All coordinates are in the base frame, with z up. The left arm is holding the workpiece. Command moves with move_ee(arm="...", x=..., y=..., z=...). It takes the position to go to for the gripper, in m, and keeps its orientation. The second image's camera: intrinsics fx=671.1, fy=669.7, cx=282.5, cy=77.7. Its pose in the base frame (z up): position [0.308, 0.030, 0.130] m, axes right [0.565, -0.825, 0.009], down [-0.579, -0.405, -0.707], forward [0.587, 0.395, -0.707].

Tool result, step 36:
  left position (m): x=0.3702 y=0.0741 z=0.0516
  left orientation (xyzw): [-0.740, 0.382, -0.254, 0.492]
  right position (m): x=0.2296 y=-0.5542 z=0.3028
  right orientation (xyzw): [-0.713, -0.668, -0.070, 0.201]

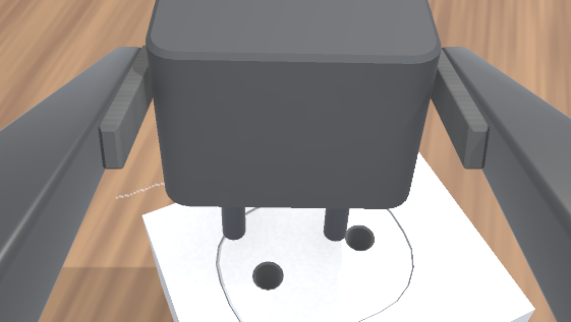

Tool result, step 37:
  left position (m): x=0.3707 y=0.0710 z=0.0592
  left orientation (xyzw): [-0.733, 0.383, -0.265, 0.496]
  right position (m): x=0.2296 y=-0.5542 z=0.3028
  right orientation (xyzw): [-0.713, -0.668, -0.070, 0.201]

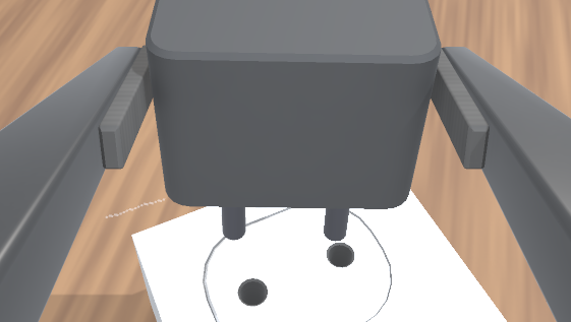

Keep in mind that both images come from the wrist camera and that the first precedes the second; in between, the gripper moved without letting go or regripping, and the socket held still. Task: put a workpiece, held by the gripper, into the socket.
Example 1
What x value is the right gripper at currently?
0.2296 m
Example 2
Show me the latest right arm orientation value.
[-0.713, -0.668, -0.070, 0.201]
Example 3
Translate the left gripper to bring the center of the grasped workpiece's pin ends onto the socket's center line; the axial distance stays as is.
move_ee(arm="left", x=0.3694, y=0.0669, z=0.0592)
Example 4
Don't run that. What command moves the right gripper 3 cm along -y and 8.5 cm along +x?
move_ee(arm="right", x=0.3146, y=-0.5842, z=0.3028)
